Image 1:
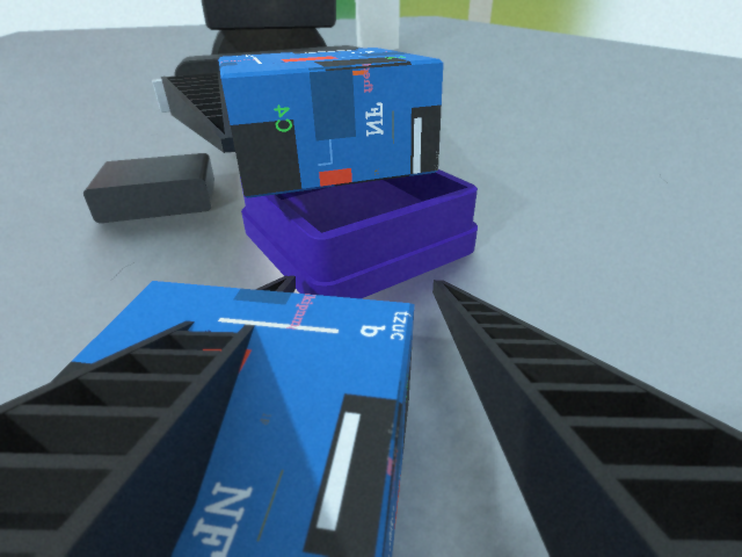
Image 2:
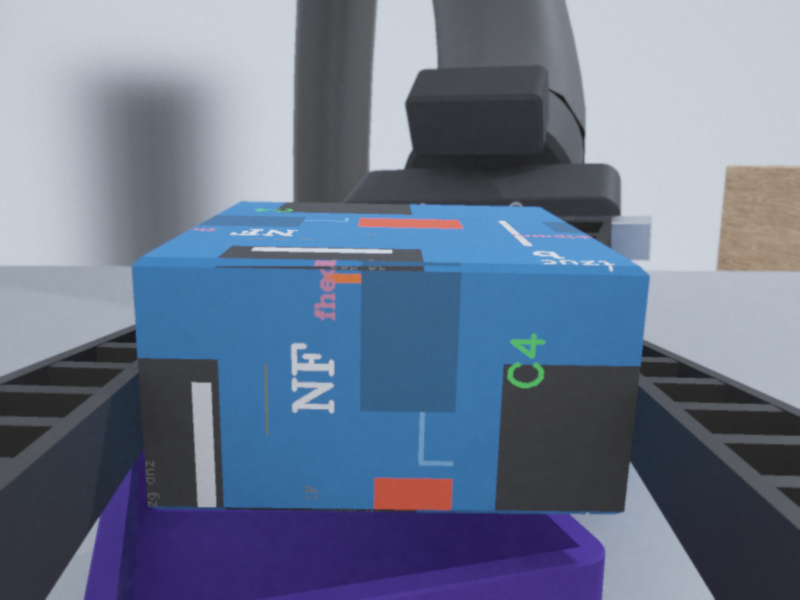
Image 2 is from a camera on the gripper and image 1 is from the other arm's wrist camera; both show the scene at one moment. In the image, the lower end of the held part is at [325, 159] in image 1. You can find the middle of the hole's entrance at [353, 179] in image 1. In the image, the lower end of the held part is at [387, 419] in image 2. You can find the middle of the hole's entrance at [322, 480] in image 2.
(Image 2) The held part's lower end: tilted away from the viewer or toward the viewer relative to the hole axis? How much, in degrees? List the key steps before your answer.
Lower end at [387, 419]
30 mm back along its center line: [391, 240]
If it were straight, that would be at [390, 239]
The difference has a component of 1.3 px toward the viewer
At about 0.75 px/mm, that's 1.3 / 0.75 = 1.7 mm
Its top leans asin(1.7 / 30) = 3° that way, so its lower end points away from the viewer
Answer: away, 3 deg

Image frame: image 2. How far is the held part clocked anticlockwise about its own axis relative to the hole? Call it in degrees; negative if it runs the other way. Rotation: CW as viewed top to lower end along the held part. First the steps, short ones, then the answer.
Across its lower end, its midline runs from [212, 417] to [561, 422]
Matched to the hole, that would run from [207, 438] to [544, 403]
So it's rolled about 16° clockwise
Answer: -16

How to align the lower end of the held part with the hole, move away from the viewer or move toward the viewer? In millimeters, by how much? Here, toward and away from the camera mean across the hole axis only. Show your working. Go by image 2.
Image 2: lower end at [387, 419], hole at [322, 480]
Image 1: lower end at [325, 159], hole at [353, 179]
Let g be the gap along the axis, d the offset away from image 2's camera, and s the offset to the right in image 2
s ≈ 10.8 mm
In image 2 it looks 9.5 mm out along the axis: 0.91 g + 0.42 d - 0.02 s = 9.5
In image 1 it looks 7.4 mm out along the axis: 0.93 g - 0.35 d - 0.11 s = 7.4
Solving: g = 9.9 mm, d = 1.7 mm
Answer: toward, 1.7 mm
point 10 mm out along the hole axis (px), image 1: [352, 153]
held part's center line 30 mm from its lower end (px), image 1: [317, 65]
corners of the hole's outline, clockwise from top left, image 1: [248, 172], [374, 145], [468, 187], [321, 233]
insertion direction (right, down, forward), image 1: [0.01, 0.82, 0.57]
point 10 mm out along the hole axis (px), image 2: [322, 423]
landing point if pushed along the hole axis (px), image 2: [387, 475]
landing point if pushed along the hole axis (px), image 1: [327, 185]

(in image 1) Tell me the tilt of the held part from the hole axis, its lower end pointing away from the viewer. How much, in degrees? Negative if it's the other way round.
-3

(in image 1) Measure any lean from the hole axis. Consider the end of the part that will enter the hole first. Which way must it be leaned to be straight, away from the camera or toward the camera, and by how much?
Away from the camera, 3°

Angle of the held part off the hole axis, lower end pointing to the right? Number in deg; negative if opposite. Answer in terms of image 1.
1
